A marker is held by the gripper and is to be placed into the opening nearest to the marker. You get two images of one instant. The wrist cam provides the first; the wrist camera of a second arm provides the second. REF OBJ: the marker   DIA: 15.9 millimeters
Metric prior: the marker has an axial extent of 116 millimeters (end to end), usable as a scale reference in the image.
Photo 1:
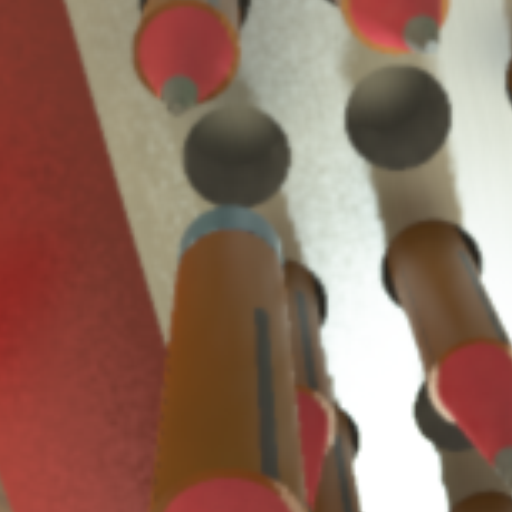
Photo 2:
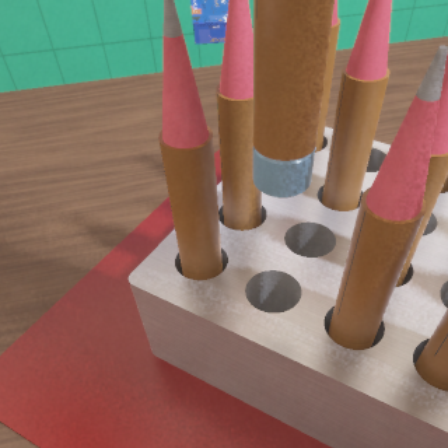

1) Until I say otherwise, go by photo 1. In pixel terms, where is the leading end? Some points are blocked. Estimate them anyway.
(229, 252)

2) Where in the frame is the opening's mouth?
(236, 157)

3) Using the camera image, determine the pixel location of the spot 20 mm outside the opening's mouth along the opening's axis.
(237, 189)

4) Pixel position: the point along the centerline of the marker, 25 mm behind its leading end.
(229, 315)

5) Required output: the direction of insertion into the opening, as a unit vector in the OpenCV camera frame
[0.00, -0.29, 0.96]

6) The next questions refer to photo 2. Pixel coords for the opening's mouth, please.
(273, 290)

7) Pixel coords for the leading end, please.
(281, 181)

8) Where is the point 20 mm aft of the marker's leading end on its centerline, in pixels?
(286, 109)

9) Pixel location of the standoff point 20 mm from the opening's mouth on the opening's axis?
(276, 250)

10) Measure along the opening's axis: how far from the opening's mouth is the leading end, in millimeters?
48 mm

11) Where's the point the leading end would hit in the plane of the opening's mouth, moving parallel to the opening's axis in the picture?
(274, 295)

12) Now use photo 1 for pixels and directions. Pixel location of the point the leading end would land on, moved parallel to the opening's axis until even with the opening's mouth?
(229, 166)

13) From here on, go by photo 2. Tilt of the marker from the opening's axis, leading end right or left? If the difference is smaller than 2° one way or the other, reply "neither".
neither

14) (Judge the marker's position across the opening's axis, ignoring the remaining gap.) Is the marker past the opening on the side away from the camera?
No

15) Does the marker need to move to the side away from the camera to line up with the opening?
Yes
